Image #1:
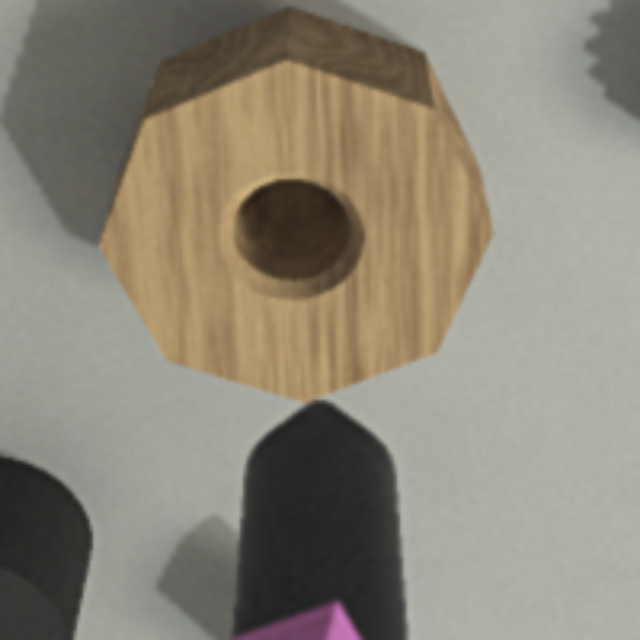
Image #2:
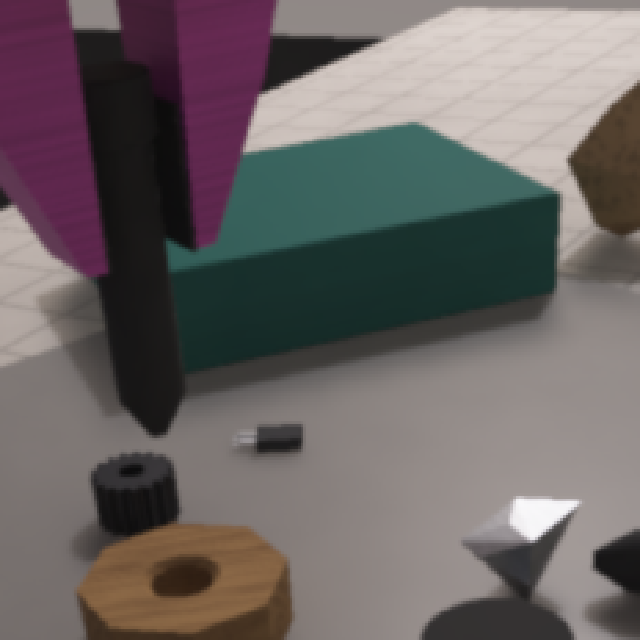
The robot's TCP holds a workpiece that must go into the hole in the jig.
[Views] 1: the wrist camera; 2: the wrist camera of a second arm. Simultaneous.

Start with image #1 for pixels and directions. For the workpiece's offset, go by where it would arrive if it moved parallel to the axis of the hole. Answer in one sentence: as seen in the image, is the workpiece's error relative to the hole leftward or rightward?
Its error is rightward.
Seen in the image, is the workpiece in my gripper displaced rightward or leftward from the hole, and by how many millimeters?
Rightward, 3 mm
